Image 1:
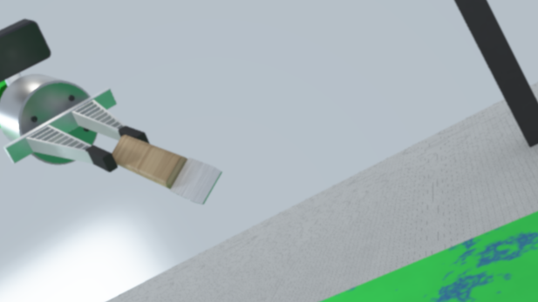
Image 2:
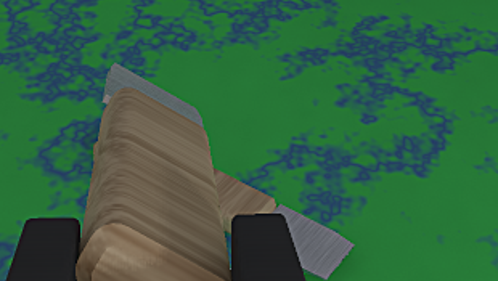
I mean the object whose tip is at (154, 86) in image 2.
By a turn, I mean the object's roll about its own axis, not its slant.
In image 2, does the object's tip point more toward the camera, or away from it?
away

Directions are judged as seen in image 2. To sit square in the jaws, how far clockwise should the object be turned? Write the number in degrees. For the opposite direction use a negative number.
-30

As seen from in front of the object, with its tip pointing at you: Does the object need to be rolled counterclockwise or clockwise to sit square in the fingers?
clockwise

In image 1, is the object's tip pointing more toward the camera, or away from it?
toward

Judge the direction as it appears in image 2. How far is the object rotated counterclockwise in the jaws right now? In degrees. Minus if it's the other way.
-30

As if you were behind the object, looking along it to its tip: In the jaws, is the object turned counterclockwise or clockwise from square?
clockwise
